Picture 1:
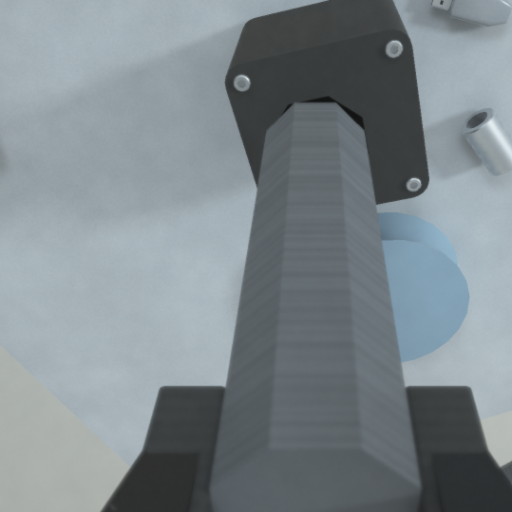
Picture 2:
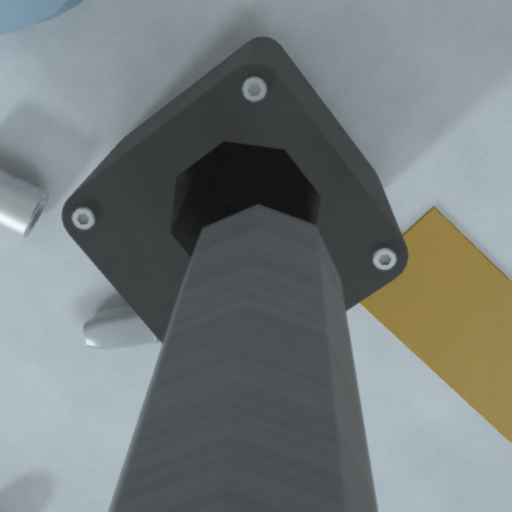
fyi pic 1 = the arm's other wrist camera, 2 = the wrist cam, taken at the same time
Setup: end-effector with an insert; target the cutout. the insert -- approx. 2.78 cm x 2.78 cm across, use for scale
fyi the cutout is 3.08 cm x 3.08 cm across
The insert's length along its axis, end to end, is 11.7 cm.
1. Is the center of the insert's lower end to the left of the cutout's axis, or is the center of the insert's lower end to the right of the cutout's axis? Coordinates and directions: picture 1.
Left

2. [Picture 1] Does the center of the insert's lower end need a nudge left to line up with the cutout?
No

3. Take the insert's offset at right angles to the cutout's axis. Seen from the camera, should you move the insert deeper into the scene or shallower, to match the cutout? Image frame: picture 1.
Deeper

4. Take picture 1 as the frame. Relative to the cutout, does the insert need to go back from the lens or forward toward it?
Back from the lens, 7.5 mm.
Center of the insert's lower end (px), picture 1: [315, 149]
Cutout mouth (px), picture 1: [318, 145]
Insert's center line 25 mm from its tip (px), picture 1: [315, 190]
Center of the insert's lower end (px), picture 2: [261, 279]
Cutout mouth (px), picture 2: [244, 215]
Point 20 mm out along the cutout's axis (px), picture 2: [239, 249]
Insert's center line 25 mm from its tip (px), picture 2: [255, 342]
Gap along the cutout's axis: 19.2 mm
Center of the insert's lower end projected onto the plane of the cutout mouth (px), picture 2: [264, 243]
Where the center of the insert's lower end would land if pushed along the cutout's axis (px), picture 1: [315, 123]

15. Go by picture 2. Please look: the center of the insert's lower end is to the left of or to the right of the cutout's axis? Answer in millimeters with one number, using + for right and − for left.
4.9

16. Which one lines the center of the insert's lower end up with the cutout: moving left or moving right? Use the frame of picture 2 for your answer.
Left
